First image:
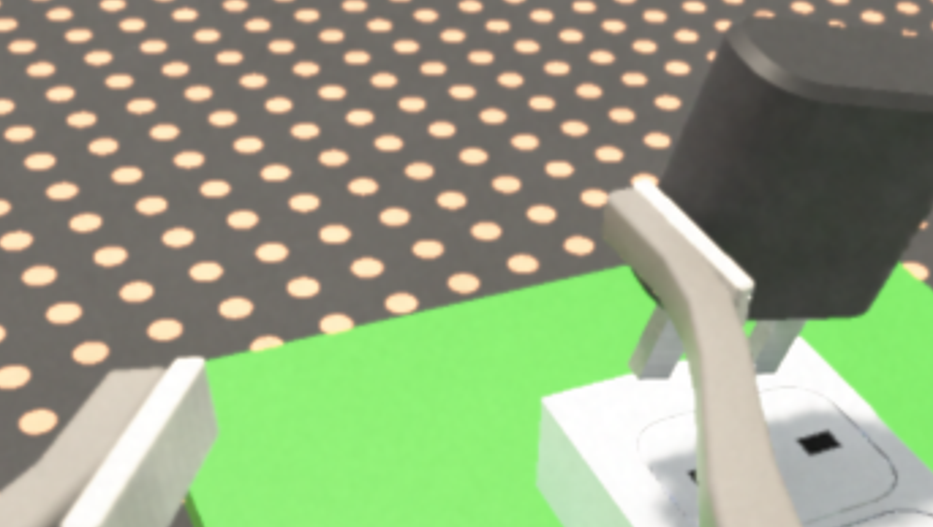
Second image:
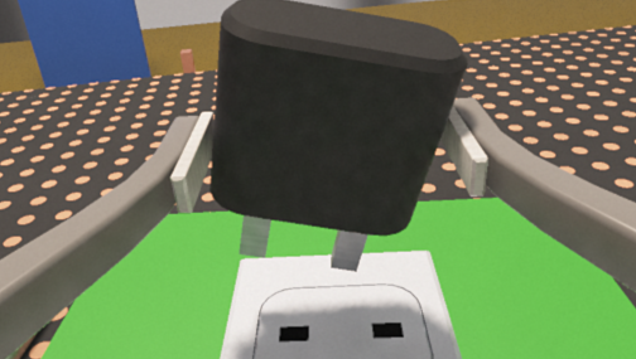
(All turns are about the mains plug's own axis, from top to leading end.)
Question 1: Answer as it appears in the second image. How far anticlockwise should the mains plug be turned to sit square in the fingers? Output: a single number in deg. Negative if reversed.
3.4
